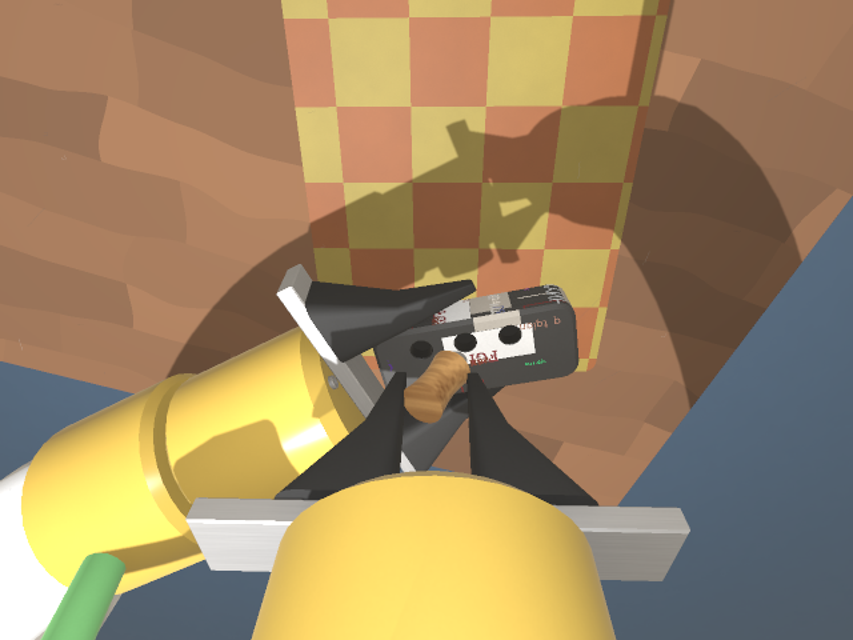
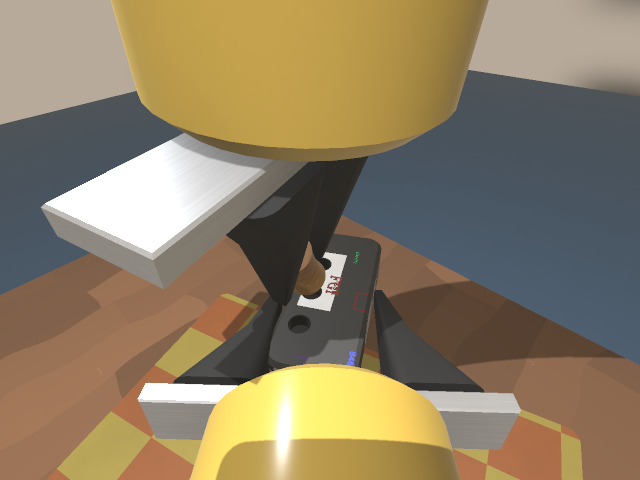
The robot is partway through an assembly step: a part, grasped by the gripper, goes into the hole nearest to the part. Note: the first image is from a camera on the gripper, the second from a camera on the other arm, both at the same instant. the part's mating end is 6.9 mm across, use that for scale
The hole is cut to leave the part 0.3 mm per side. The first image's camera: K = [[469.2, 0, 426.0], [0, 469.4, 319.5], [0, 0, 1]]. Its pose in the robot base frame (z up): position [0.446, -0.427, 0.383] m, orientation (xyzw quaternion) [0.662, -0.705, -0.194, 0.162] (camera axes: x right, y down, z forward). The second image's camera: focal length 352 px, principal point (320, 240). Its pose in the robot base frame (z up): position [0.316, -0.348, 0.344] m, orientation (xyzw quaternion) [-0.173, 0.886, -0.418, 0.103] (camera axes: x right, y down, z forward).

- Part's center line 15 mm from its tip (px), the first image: (438, 384)
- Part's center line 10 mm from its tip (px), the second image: (303, 272)
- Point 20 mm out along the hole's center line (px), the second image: (309, 252)
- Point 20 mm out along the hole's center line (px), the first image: (468, 377)
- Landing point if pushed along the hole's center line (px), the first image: (457, 345)
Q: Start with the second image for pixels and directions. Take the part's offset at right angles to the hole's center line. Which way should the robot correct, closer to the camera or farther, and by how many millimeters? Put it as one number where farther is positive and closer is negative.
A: +3.0 mm
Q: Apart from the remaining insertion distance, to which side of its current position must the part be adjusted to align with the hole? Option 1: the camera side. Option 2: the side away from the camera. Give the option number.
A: 2
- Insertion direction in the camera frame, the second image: [0.03, 0.78, 0.63]
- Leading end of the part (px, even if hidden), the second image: (310, 281)
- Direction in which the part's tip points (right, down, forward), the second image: [0.21, 0.43, 0.88]
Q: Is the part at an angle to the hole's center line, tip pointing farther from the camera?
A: Yes
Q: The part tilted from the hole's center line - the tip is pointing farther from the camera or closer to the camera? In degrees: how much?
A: 24° farther
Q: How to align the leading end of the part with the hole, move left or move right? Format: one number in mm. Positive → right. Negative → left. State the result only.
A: 0.2
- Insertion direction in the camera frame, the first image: [0.02, -0.50, 0.87]
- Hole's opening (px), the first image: (465, 342)
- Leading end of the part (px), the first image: (458, 359)
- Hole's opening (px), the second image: (311, 291)
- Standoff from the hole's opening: 8.3 mm
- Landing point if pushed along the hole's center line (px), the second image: (311, 297)
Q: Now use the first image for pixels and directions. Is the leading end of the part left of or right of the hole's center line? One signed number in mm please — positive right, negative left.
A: -2.8
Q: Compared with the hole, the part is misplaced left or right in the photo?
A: Left
